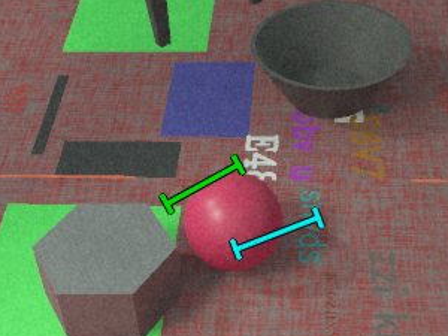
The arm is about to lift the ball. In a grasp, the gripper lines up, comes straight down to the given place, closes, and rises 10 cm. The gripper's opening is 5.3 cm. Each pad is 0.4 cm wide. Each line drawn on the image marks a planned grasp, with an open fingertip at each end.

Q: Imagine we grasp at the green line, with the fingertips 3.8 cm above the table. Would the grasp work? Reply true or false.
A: false
